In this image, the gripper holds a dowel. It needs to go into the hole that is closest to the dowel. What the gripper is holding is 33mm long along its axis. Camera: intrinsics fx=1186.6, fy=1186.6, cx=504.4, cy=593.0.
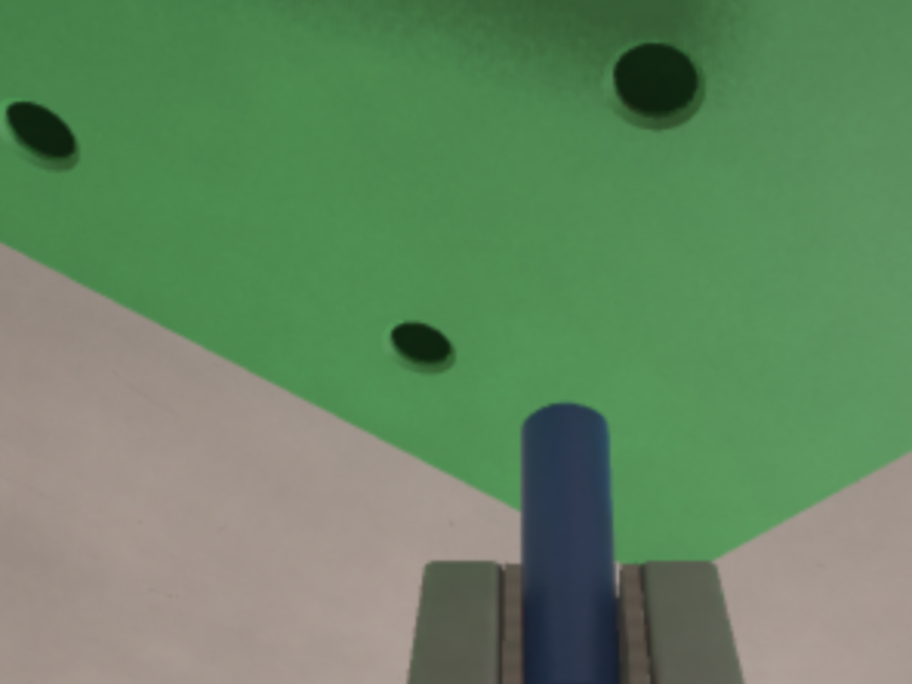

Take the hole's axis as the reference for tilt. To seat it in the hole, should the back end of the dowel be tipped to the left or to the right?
left

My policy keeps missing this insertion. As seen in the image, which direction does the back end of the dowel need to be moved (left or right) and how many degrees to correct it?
Left, 11.3 degrees

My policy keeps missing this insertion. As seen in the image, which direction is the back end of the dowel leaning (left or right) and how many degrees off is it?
Right, 11.3 degrees

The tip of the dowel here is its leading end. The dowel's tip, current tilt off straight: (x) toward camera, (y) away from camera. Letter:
y

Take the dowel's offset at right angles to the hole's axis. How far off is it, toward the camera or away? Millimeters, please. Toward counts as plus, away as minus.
-14 mm

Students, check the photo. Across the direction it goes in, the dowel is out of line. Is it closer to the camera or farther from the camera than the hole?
Farther

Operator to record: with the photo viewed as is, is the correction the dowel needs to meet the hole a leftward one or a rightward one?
Rightward

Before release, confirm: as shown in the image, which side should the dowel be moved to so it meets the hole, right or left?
Right
